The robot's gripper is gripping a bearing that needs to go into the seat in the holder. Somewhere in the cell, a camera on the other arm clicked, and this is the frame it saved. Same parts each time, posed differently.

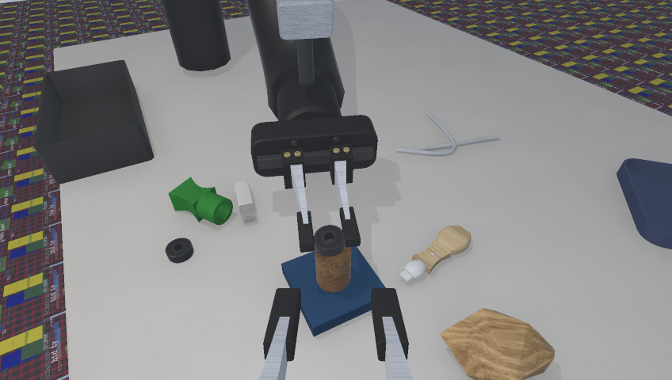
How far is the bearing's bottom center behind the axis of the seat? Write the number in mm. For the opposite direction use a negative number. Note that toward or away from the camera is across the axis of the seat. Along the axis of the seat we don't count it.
-0.1

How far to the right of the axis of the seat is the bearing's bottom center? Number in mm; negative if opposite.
-1.9

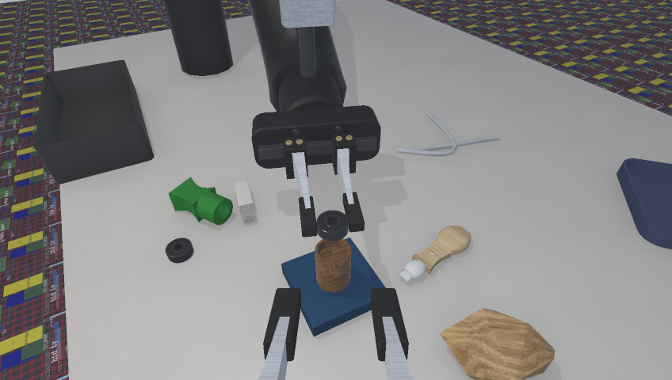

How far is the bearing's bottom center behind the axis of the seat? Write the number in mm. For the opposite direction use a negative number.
0.0

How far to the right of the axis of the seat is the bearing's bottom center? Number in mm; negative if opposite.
0.0

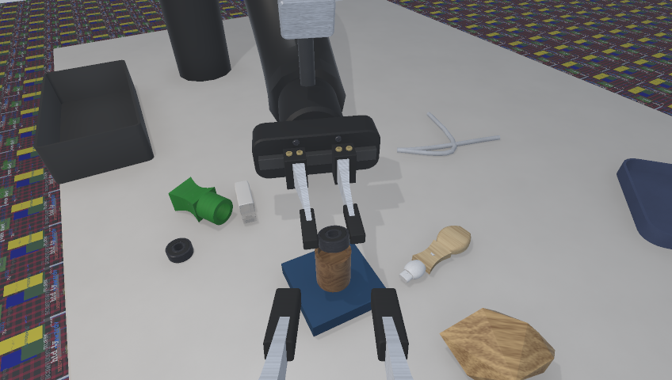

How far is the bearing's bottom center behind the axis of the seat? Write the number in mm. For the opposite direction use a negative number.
-5.3

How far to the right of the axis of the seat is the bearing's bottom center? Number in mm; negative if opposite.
0.9

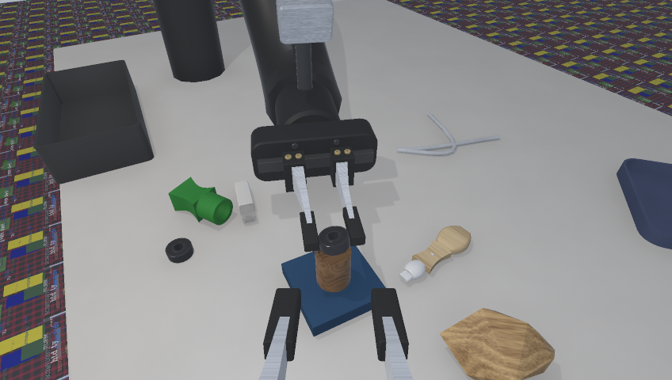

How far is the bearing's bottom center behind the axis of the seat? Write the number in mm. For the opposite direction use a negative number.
-2.5

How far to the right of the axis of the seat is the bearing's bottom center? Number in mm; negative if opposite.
1.4

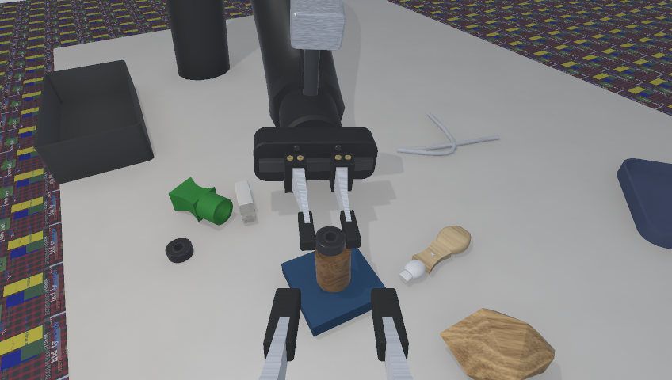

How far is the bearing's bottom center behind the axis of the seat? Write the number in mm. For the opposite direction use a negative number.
0.1

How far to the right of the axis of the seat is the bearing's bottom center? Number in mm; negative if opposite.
-2.0

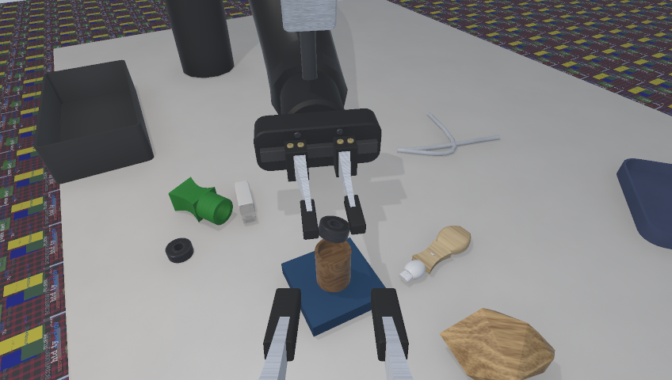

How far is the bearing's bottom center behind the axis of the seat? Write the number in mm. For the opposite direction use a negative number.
-0.1

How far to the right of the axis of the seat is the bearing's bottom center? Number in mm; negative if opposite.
0.0

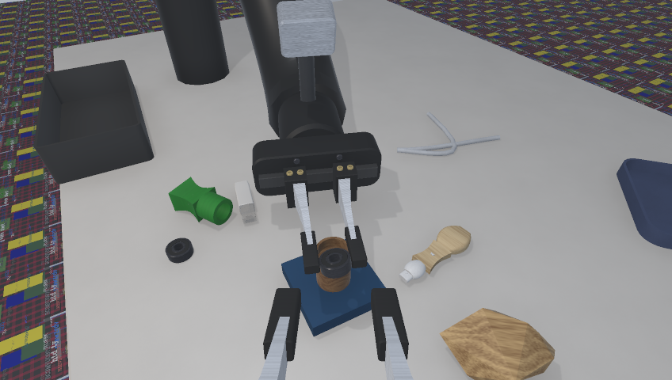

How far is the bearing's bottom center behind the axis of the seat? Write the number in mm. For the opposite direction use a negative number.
-16.3

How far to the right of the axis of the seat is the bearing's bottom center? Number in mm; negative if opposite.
2.0

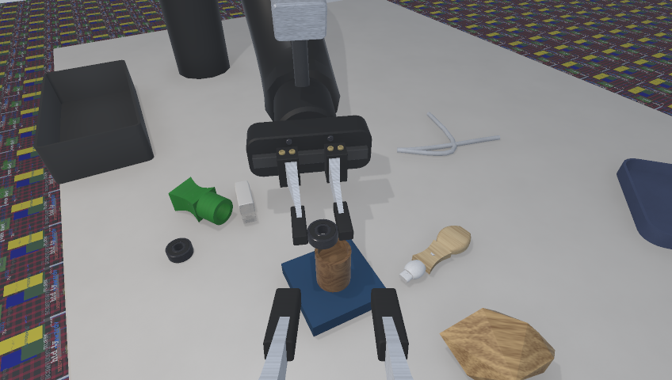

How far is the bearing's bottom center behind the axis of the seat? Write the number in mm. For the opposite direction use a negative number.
2.8

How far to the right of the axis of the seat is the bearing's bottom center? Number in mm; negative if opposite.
-6.5
